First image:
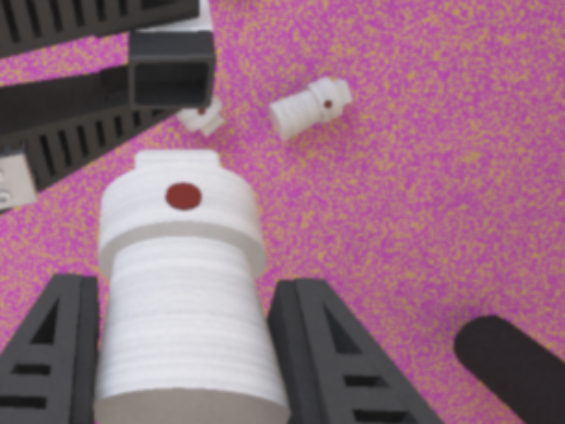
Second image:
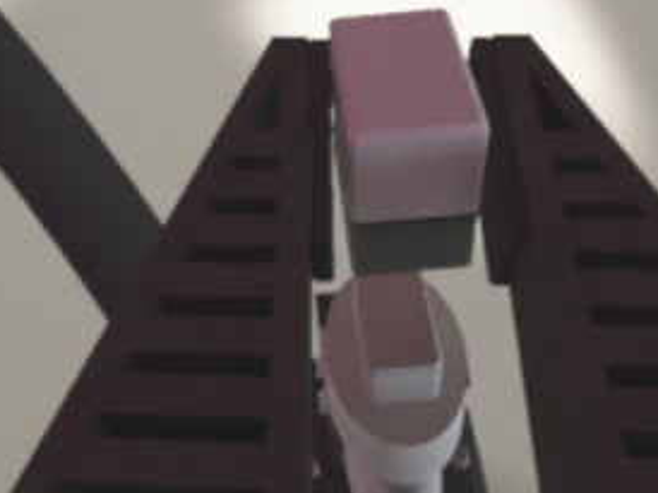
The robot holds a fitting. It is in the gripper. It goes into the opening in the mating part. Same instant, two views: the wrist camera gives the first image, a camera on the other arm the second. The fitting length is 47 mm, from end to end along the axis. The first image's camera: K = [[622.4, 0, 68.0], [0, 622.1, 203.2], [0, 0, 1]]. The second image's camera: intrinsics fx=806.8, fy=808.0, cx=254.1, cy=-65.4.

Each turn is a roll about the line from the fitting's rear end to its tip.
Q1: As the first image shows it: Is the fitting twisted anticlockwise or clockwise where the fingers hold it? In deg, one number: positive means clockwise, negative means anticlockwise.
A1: 0.0
